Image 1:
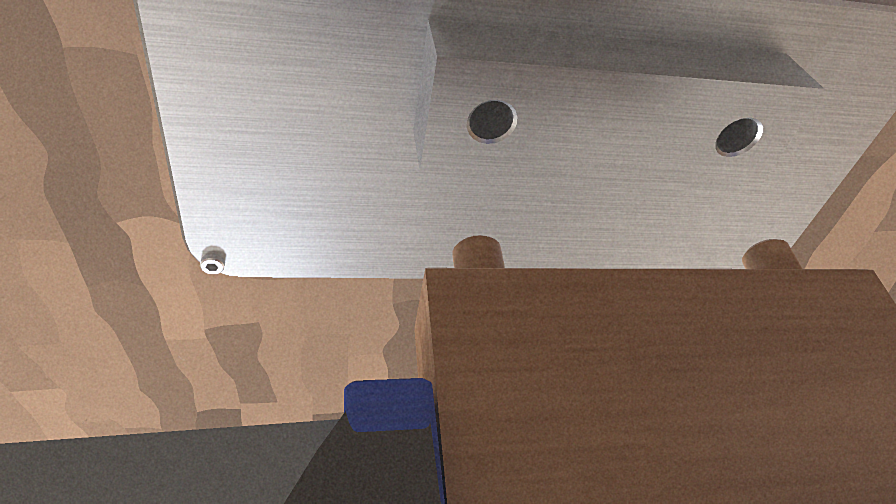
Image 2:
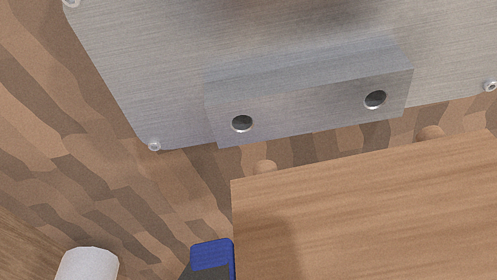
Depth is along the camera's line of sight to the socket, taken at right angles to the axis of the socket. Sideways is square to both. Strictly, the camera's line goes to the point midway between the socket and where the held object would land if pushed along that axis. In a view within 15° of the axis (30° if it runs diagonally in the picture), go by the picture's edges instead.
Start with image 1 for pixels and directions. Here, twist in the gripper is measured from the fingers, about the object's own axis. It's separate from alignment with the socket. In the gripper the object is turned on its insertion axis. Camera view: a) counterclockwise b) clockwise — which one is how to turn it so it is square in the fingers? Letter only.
a
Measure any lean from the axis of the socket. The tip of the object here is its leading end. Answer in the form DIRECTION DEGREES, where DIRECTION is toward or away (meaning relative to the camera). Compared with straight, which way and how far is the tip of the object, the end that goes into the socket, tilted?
toward 5
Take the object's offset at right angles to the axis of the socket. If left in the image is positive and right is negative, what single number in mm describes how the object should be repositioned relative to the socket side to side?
-8 mm
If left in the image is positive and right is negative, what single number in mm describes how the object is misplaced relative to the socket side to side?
+8 mm
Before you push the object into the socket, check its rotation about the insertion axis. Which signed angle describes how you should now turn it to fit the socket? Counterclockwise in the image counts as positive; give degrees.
-2°
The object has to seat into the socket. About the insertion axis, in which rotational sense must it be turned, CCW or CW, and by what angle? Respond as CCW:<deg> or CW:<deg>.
CW:2
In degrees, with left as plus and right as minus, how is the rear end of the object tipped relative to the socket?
+5°
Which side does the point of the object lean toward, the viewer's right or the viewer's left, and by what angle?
The viewer's right, 5°
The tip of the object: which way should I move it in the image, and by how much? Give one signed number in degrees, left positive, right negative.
5°
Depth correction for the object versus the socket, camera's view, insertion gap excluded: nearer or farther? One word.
nearer
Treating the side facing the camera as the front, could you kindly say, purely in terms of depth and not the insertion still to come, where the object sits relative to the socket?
Behind it
